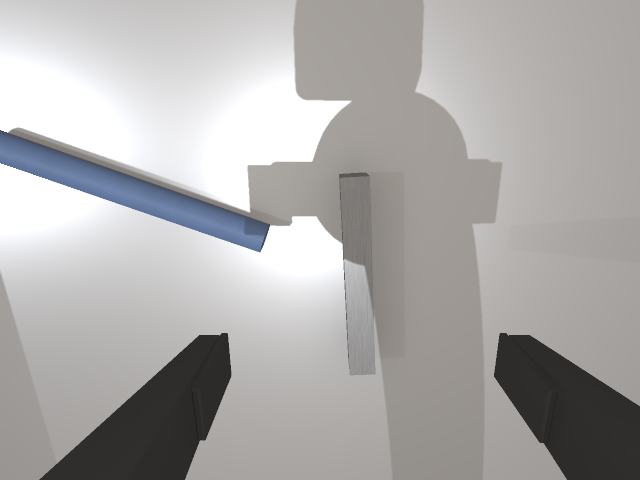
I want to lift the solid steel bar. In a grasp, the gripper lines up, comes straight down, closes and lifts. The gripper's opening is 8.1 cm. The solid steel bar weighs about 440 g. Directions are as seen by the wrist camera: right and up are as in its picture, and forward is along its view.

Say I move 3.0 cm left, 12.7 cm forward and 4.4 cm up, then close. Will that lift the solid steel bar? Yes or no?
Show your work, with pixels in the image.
Open fingertips: (232, 226) and (356, 225)
Their height above the table: 1.1 cm
Way in: a finger hits the solid steel bar at (360, 241).
Answer: No

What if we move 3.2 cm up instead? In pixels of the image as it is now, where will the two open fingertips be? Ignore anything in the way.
(230, 250) and (495, 248)

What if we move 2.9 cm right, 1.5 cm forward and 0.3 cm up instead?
(322, 332) and (557, 333)
